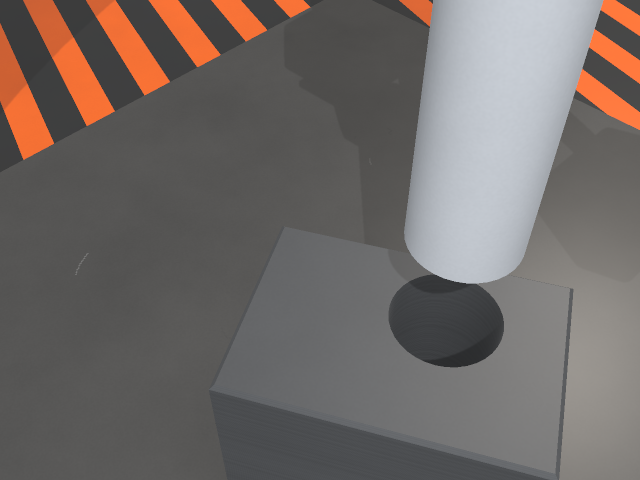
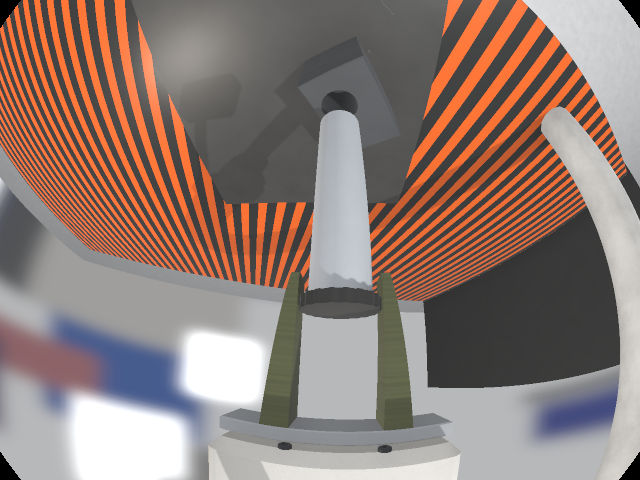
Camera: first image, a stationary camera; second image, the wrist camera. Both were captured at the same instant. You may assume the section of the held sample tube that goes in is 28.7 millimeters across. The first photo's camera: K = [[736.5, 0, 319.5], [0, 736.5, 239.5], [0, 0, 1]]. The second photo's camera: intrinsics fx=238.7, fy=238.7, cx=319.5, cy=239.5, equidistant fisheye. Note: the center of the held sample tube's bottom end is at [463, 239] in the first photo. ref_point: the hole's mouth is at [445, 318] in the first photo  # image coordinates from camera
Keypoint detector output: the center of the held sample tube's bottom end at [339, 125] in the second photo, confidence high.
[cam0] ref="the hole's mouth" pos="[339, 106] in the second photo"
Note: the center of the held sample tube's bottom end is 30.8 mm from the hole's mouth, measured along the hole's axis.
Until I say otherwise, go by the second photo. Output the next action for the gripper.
It's lined up and straight, so push it straight in.
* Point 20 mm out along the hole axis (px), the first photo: [456, 270]
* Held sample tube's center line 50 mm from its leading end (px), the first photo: [502, 59]
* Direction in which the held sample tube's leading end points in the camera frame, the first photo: [0.00, 0.68, 0.73]
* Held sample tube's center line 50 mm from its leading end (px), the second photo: [340, 171]
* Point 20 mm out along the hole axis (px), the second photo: [340, 118]
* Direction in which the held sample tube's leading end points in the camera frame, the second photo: [0.04, -0.88, 0.48]
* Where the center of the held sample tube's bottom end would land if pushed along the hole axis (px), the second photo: [338, 106]
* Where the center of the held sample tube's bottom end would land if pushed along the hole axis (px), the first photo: [447, 316]
